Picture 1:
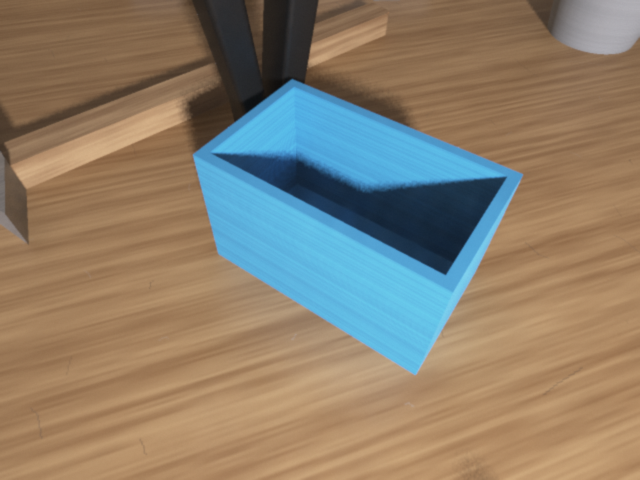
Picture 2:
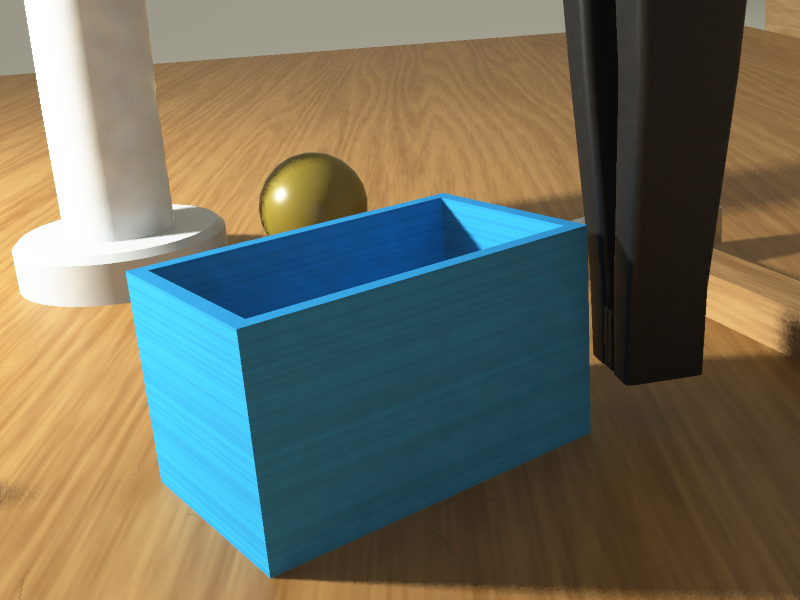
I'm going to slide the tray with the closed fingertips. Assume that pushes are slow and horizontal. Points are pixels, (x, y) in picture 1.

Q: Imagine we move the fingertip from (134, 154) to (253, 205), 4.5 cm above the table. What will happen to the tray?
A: It slides, and turns counterclockwise by about 15° (seen from above).
